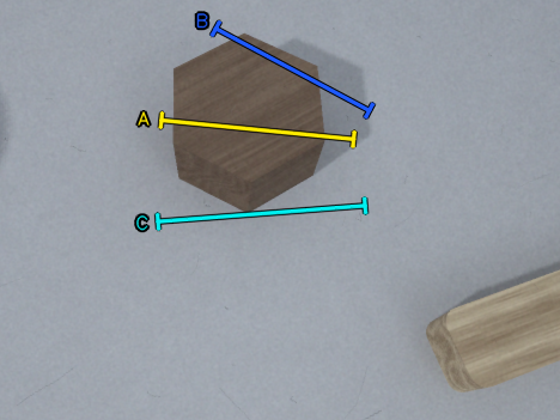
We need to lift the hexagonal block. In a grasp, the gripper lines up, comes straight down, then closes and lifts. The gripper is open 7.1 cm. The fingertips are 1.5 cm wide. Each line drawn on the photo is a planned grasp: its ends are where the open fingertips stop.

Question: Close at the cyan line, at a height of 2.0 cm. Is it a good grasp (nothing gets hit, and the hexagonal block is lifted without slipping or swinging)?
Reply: No
